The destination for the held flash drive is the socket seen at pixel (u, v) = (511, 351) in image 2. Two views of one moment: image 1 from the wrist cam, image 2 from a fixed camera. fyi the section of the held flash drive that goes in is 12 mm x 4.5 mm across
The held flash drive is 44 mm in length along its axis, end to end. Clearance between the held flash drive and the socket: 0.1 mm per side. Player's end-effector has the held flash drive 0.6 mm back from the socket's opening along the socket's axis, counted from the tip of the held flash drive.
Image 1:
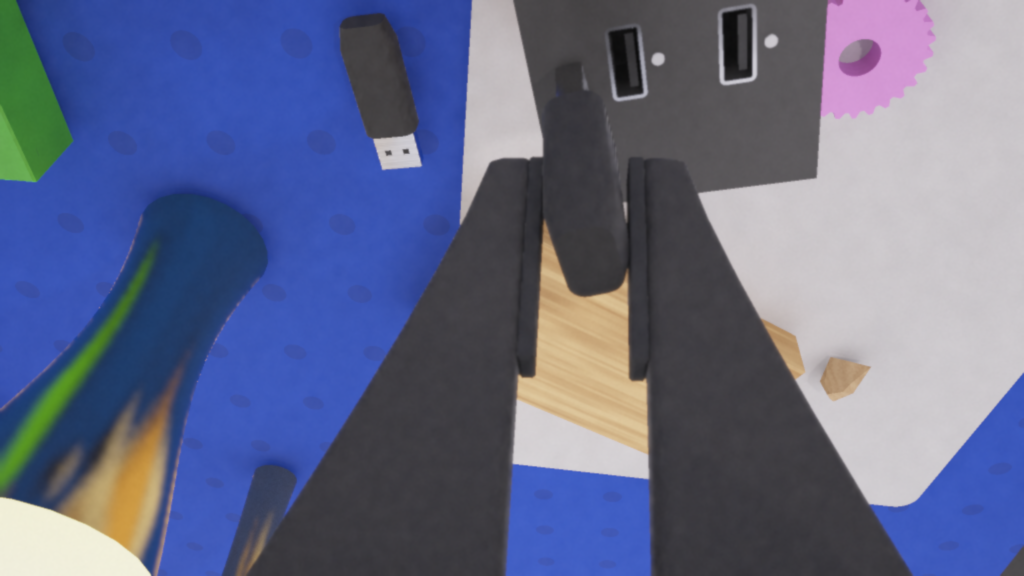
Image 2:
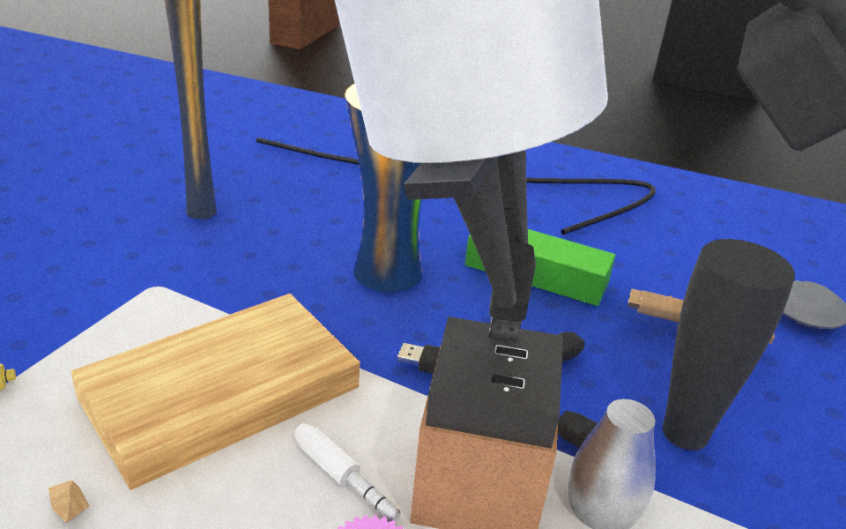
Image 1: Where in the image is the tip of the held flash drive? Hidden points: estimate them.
(576, 95)

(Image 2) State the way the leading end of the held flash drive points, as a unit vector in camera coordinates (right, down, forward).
[-0.07, 0.80, 0.59]

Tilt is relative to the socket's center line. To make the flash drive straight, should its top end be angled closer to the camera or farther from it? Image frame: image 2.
It should be angled farther from the camera.

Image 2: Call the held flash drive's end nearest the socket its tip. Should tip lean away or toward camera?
toward

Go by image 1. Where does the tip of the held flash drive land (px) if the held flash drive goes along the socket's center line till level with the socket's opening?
(576, 93)

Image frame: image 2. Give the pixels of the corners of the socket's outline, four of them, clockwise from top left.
(496, 345), (526, 350), (525, 358), (495, 353)

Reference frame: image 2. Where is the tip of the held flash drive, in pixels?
(503, 335)

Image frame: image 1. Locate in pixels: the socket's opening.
(626, 63)

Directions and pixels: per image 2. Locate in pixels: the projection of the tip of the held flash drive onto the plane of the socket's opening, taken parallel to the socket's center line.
(503, 336)

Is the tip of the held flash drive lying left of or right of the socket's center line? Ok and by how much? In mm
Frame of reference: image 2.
4.3 mm left

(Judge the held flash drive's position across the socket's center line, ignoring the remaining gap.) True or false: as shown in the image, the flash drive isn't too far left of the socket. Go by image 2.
False

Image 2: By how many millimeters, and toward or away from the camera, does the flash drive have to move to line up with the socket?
8.9 mm toward the camera.

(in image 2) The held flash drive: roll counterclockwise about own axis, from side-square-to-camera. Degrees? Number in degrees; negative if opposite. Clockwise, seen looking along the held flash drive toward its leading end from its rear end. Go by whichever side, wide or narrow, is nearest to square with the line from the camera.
6

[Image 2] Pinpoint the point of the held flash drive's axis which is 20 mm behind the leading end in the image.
(510, 298)

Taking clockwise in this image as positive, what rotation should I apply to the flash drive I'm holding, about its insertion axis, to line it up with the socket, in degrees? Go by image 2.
+5°

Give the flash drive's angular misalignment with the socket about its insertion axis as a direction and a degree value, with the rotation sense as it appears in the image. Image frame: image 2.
anticlockwise 5 deg

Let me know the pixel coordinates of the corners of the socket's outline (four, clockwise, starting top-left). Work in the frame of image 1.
(607, 31), (637, 26), (644, 94), (616, 98)

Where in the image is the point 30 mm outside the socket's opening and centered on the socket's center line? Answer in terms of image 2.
(522, 291)

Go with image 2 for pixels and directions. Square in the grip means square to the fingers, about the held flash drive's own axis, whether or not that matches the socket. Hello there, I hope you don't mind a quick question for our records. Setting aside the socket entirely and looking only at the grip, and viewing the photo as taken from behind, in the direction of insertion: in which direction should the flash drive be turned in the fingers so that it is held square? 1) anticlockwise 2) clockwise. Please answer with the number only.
2

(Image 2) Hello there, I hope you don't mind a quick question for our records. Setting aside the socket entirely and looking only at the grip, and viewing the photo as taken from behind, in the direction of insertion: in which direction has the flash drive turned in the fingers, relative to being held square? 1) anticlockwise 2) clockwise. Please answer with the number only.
1
